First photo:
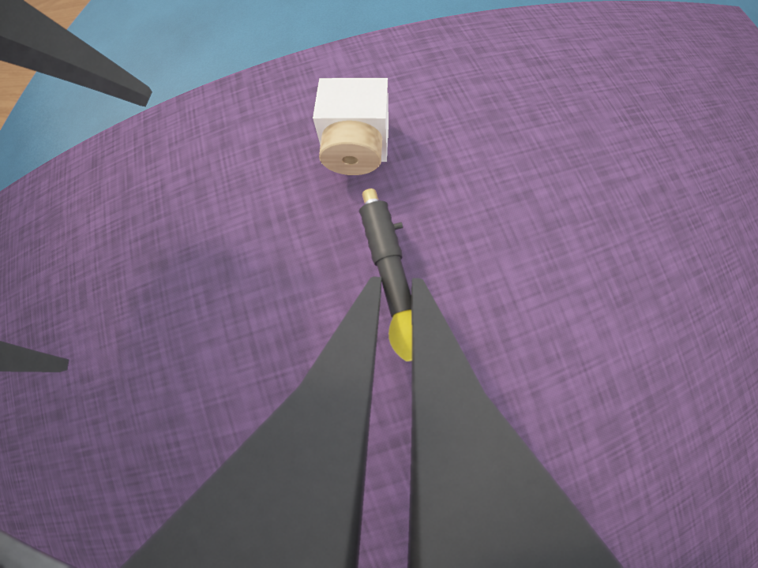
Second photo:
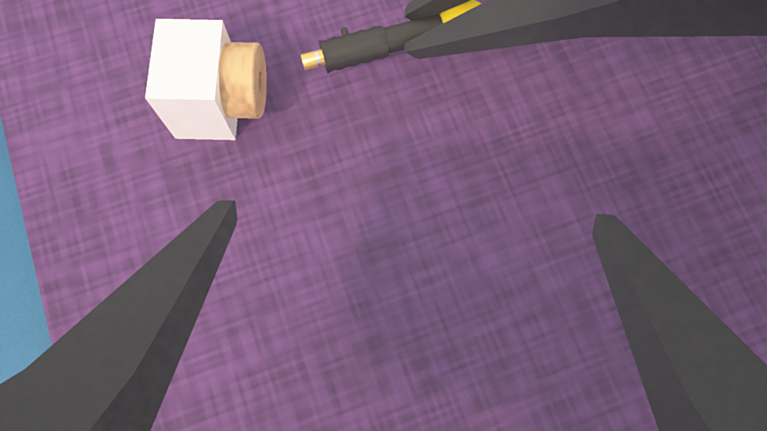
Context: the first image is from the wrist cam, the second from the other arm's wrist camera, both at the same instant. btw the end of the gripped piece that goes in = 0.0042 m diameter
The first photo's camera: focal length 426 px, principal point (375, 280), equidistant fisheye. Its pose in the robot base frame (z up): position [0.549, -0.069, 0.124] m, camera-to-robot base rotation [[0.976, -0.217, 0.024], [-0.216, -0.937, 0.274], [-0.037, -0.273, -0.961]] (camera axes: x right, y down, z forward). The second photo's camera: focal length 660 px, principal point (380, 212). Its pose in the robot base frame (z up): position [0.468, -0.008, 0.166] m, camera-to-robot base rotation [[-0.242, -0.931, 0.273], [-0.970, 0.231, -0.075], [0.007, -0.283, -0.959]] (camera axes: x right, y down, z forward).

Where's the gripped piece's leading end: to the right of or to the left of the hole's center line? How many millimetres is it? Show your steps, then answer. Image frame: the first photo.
Leading end at (368, 192), hole at (350, 160)
Gap along the axis ≈ 10.3 mm
Pushed straight in, it lands at (370, 162)
Its miss has a component of 20.9 px to the right
Scale that way ≈ 3.3 px/mm
Offset = 20.9 / 3.3 = 6.3 mm
So: Right, 6.3 mm

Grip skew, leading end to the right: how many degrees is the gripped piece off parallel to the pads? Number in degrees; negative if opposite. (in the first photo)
-17

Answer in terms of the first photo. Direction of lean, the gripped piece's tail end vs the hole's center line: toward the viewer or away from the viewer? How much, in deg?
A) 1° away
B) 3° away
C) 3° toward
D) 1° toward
C

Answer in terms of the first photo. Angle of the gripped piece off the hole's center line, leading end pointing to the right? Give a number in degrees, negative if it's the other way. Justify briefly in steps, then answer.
Leading end at (368, 192)
30 mm back along its center line: (395, 287)
If it were straight, that would be at (362, 291)
The difference has a component of 32.5 px to the right
At about 3.7 px/mm, that's 32.5 / 3.7 = 8.8 mm
Its tail end leans asin(8.8 / 30) = 17° that way, so its leading end points to the left
So: -17

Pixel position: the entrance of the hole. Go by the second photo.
(260, 81)

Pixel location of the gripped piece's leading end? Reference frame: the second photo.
(302, 62)

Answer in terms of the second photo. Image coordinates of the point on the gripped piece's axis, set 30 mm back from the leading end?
(413, 33)

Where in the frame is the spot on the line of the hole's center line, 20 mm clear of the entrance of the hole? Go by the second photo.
(338, 83)

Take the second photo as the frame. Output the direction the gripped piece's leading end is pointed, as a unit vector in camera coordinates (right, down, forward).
[-0.96, 0.27, -0.07]

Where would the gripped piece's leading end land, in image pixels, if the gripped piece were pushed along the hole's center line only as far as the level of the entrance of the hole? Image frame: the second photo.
(262, 61)
